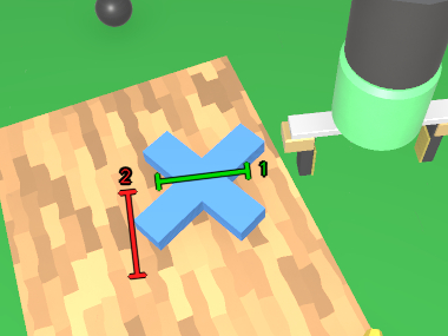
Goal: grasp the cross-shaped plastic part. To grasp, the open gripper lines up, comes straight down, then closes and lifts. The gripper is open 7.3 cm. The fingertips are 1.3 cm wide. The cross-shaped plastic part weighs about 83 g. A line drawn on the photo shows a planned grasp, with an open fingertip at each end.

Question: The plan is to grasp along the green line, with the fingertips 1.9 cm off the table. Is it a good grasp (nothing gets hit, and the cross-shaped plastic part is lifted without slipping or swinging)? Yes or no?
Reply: No
